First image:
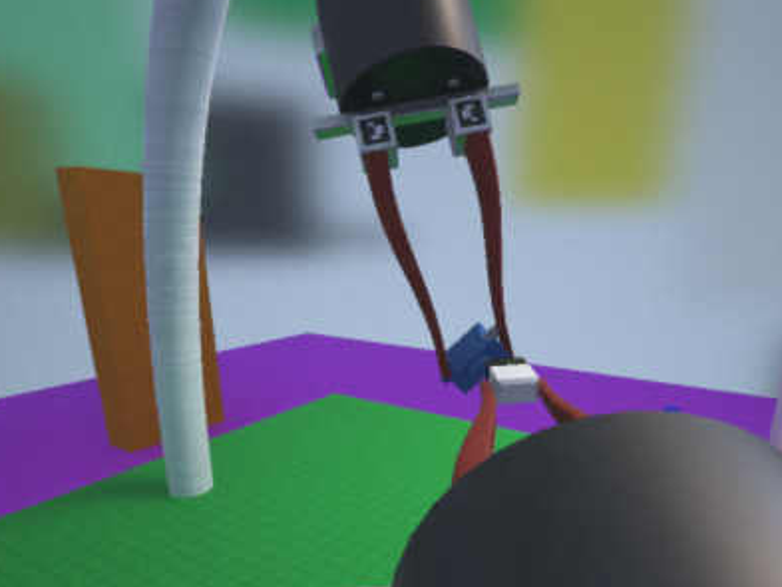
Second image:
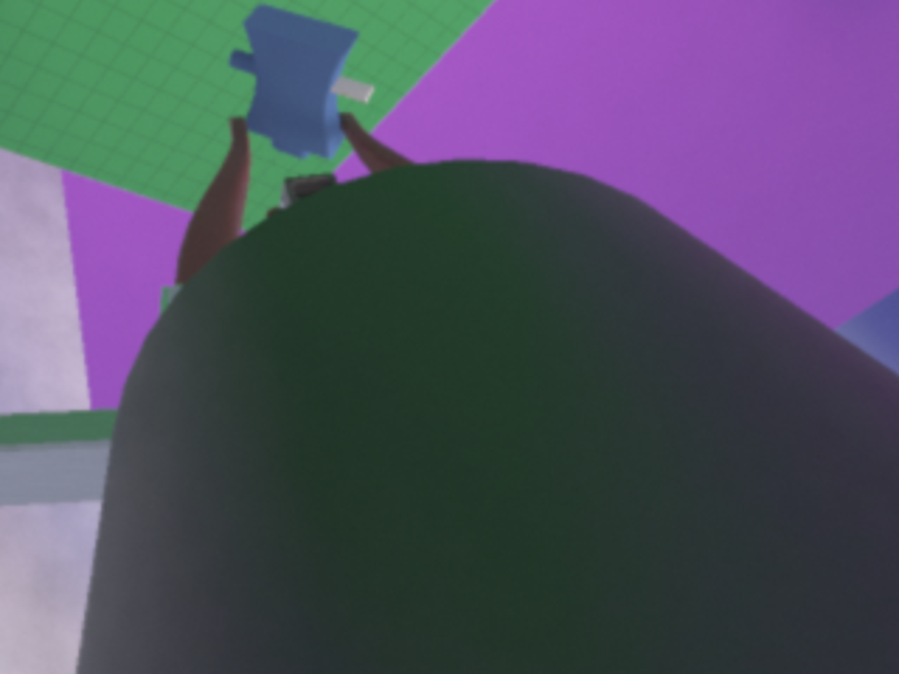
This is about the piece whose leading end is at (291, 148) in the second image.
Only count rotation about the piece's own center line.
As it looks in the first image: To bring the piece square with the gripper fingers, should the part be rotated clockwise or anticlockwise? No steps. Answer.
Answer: clockwise
